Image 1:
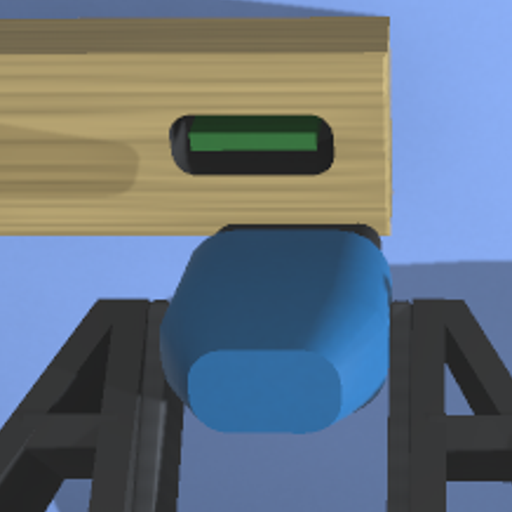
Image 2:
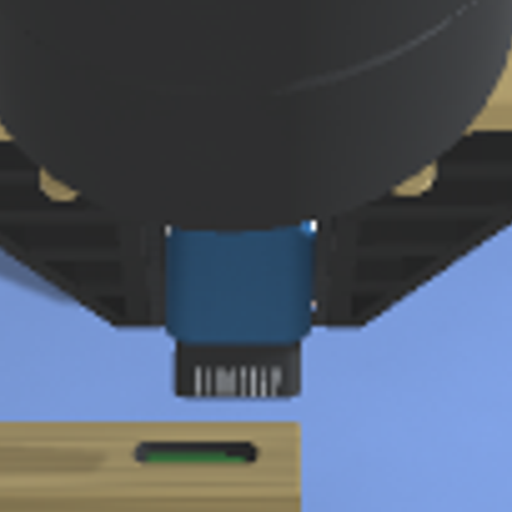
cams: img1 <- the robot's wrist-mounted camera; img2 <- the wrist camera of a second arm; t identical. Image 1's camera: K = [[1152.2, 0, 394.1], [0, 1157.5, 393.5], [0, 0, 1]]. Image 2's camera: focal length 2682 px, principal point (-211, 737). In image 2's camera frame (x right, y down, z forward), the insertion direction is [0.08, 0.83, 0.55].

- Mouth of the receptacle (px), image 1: (252, 145)
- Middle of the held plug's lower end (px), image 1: (298, 253)
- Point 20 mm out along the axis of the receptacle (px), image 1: (223, 254)
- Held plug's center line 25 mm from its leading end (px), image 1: (266, 386)
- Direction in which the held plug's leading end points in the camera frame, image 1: [0.02, -0.50, 0.87]
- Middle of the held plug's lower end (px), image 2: (237, 391)
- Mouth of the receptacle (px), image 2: (195, 453)
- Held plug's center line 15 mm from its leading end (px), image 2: (239, 273)
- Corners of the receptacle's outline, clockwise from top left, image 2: (134, 441), (259, 441), (258, 465), (132, 464)
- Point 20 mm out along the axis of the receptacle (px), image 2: (196, 309)
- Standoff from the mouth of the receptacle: 11.3 mm
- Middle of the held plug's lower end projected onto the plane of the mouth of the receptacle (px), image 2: (235, 472)
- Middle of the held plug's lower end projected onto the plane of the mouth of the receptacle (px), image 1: (308, 193)
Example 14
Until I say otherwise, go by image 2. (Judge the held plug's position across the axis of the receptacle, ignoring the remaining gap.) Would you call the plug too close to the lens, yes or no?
Yes
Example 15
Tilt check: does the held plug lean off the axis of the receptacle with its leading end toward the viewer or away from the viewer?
Toward
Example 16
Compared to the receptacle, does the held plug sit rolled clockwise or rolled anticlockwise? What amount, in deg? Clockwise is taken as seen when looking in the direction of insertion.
0 deg
